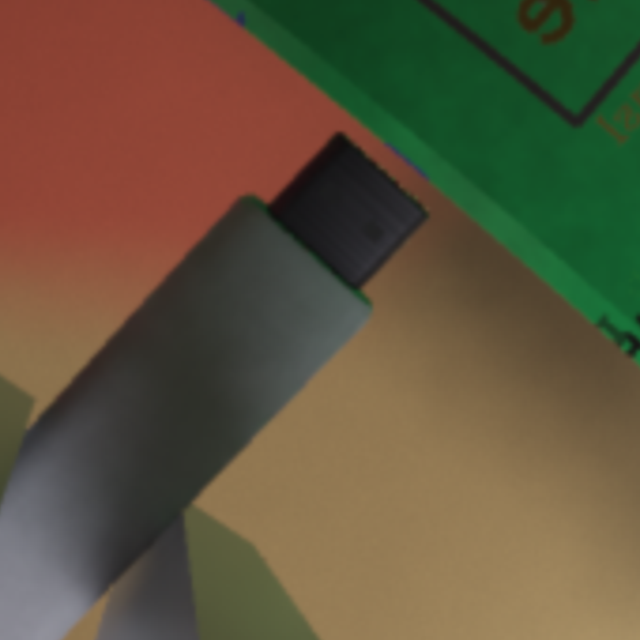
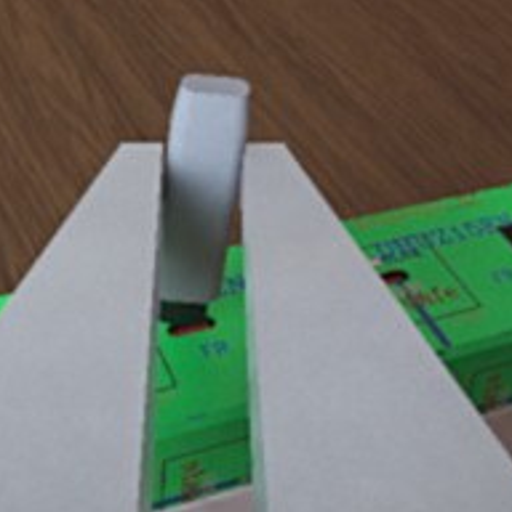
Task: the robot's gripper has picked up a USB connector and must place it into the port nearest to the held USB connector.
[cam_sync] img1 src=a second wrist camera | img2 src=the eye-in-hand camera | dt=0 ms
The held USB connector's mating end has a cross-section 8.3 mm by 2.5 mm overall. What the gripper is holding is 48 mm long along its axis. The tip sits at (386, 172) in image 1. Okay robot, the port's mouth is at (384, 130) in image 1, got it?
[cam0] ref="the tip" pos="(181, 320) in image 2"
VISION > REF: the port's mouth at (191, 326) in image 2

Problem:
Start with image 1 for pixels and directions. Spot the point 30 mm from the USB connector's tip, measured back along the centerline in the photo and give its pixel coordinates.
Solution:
(82, 494)

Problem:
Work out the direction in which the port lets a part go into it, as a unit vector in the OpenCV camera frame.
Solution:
[0.62, -0.73, -0.29]

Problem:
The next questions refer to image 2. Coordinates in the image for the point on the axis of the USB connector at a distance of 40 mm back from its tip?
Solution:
(209, 129)

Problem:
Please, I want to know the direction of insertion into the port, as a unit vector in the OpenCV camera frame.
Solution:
[-0.05, 0.81, 0.59]

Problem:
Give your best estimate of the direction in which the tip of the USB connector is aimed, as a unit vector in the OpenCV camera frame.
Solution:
[-0.12, 0.81, 0.58]

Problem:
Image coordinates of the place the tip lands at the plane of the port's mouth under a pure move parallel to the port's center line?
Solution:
(181, 328)

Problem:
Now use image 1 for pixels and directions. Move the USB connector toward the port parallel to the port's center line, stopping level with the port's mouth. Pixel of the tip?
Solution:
(406, 148)

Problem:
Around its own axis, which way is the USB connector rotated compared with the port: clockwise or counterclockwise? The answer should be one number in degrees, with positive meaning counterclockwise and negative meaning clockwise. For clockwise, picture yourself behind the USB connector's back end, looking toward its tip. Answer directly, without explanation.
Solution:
-21

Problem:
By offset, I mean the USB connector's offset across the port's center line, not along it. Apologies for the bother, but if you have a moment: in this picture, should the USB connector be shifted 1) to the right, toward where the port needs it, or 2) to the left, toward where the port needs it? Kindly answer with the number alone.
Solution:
2

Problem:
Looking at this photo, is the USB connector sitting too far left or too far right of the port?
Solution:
It's sitting too far right.

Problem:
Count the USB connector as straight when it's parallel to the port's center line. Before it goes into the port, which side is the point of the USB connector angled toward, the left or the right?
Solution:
It's angled toward the right.

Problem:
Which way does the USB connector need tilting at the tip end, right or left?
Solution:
Left
